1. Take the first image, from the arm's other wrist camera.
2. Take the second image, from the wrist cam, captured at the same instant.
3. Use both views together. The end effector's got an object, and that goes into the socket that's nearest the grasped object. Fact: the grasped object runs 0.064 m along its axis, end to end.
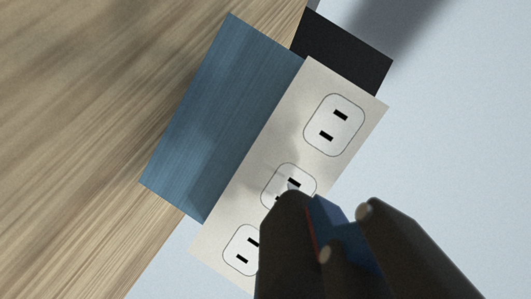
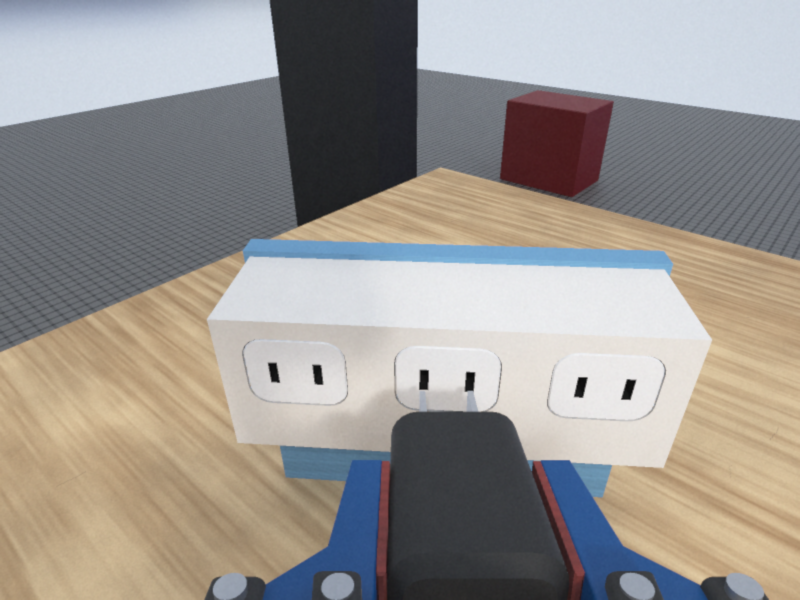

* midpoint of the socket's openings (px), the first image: (287, 191)
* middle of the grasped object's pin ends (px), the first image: (286, 195)
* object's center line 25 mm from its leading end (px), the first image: (290, 223)
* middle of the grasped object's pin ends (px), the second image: (445, 400)
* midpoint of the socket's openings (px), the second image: (446, 381)
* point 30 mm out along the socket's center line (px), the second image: (445, 467)
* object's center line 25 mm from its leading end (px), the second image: (454, 457)
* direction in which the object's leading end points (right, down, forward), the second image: [0.00, -0.34, 0.94]
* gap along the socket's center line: 7.1 mm
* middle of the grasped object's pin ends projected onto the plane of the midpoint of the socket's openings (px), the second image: (446, 383)
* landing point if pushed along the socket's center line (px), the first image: (287, 190)
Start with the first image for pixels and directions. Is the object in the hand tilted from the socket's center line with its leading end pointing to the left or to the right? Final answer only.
left
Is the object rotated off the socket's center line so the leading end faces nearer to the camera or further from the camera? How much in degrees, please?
9 degrees nearer
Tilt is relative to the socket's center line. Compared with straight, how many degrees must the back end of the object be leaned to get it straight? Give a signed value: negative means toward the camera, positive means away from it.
-9°
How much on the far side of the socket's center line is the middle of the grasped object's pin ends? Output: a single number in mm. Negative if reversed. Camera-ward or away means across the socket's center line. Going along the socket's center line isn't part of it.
-0.4
